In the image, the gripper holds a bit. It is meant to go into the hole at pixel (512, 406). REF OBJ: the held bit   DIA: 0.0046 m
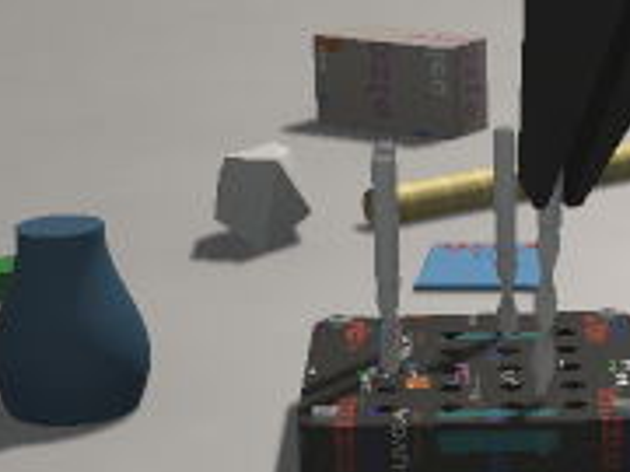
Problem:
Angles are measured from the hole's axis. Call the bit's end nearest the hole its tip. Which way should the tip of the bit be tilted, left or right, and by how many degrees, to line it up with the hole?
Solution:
Right, 3 degrees

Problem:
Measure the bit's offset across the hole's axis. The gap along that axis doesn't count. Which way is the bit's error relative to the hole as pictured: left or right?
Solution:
Right
